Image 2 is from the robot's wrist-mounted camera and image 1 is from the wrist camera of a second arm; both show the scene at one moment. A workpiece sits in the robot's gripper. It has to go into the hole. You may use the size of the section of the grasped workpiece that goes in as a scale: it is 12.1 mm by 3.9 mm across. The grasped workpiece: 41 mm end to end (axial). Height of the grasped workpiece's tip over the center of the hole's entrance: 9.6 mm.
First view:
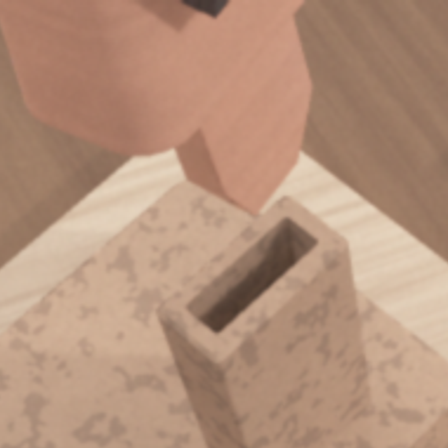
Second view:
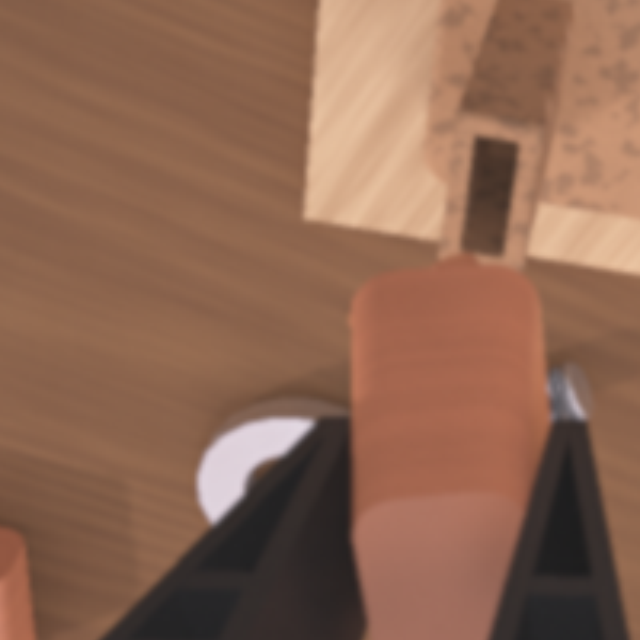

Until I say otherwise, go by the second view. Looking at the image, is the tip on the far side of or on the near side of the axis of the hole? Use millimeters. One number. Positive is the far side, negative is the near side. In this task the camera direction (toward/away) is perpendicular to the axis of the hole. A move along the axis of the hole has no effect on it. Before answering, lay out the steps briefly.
The second view: tip at (464, 283), hole at (489, 198)
The first view: tip at (267, 184), hole at (252, 274)
Let g be the gap along the axis, d the offset away from the second view's camera, and s the offset to the right in the second view
s ≈ 0.0 mm
In the second view it looks 7.7 mm out along the axis: 0.51 g + 0.86 d = 7.7
In the first view it looks 2.9 mm across the axis (right is positive): 0.9 d - 0.43 s = 2.9
Solving: g = 9.7 mm, d = 3.2 mm
Answer: 3.2
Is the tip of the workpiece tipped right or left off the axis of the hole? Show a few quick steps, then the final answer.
Tip at (464, 283)
30 mm back along its center line: (457, 516)
If it were straight, that would be at (399, 509)
The difference has a component of 57.9 px right
At about 14.27 px/mm, that's 57.9 / 14.27 = 4.1 mm
Its rear end leans asin(4.1 / 30) = 8° that way, so its tip points left
Answer: left
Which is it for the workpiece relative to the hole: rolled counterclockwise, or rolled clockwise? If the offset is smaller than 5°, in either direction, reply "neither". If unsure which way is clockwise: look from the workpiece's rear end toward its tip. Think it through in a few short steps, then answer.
Across its tip, its midline runs from (452, 284) to (475, 282)
Matched to the hole, that would run from (452, 282) to (475, 284)
So it's rolled about 12° counterclockwise
Answer: counterclockwise
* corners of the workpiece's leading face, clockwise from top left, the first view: (278, 154), (298, 162), (256, 216), (235, 208)
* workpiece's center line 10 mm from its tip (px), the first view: (236, 93)
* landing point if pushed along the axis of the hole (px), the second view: (480, 227)
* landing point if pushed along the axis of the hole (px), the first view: (282, 253)
